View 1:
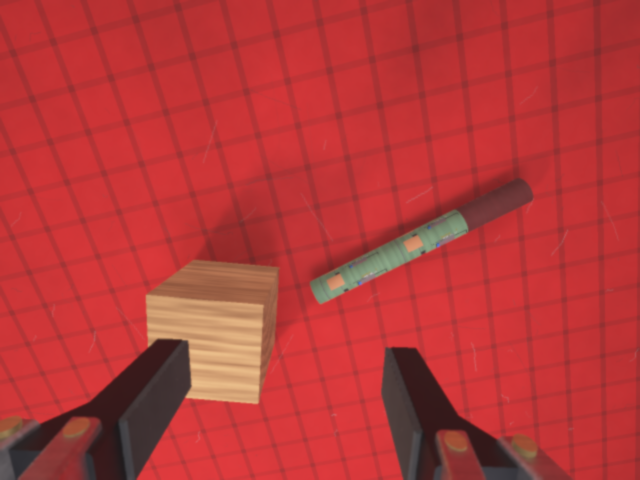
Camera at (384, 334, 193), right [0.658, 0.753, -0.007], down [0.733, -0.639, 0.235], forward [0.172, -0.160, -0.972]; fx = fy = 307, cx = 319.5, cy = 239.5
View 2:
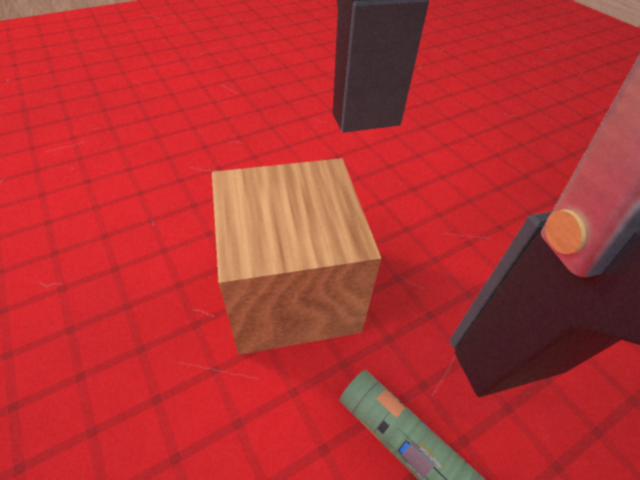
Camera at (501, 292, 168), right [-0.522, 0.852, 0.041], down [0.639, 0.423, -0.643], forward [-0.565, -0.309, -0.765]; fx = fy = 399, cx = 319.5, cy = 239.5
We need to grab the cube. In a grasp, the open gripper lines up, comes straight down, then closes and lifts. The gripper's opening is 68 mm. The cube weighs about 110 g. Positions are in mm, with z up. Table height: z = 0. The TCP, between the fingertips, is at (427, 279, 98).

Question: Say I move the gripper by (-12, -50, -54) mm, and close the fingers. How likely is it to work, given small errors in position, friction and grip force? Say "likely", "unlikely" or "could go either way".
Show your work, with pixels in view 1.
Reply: Open fingertips: (153, 339) and (277, 343)
Their height above the table: 44 mm
Way in: clear.
The fingers overlap it by 12 mm from their tips.
Width at the pads: 56 mm
Once gripped, the pads press on it head-on.
Weight: about 110 g
Center of mass: (222, 323), 2 mm horizontally from the middle of where it's gripped
The pads can hold that.
Answer: likely
